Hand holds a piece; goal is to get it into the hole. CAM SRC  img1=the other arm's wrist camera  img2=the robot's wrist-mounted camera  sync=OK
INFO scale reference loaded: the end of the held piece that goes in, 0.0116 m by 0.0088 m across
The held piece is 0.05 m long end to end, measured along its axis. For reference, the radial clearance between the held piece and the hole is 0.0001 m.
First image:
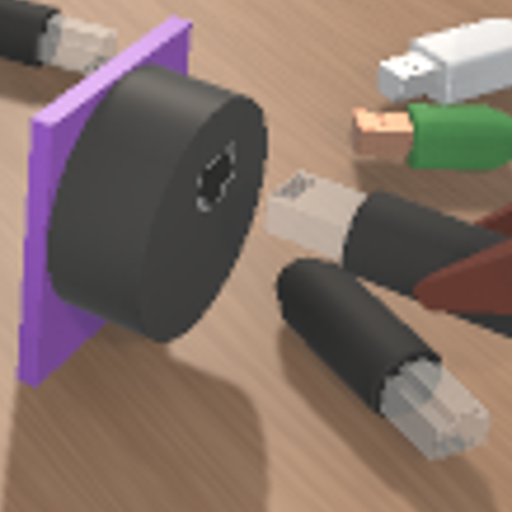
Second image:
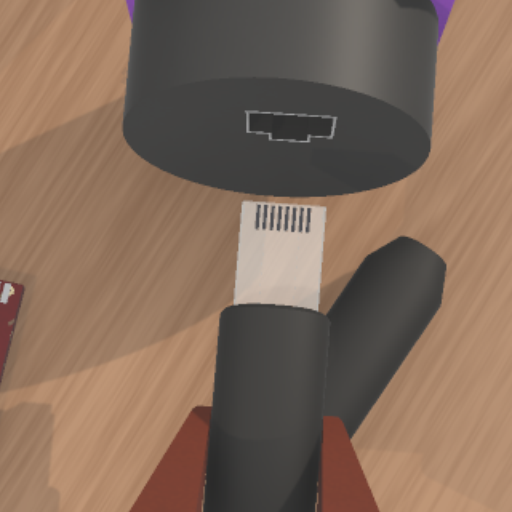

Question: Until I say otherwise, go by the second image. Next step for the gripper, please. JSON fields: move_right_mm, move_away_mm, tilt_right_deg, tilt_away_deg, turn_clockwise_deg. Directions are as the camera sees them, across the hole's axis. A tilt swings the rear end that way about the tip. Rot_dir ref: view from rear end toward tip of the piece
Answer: {"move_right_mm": 0.0, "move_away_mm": 0.0, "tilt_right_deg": 0, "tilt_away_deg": 0, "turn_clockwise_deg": 0}

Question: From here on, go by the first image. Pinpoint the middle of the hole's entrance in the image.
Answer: (216, 175)

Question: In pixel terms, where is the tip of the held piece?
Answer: (280, 199)

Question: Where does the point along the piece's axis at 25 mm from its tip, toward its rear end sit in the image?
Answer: (416, 251)

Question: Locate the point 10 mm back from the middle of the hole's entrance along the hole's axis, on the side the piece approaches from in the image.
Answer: (267, 194)

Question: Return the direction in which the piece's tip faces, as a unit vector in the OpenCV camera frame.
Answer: [-0.83, -0.31, 0.46]

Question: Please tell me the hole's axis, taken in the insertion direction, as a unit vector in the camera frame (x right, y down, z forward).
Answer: [-0.83, -0.30, 0.46]

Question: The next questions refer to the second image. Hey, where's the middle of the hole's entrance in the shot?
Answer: (290, 124)

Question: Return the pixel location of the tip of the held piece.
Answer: (283, 210)

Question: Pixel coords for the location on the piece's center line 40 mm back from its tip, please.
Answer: (260, 493)

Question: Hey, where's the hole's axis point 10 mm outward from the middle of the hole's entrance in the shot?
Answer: (285, 192)

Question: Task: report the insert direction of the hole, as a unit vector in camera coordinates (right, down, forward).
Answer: [0.08, -0.99, 0.10]

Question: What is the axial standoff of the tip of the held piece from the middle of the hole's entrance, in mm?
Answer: 13 mm

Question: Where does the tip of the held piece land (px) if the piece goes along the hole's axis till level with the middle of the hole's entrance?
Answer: (290, 124)

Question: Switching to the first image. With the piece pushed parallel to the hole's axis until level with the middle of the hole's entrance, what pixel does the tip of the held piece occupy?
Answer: (216, 175)
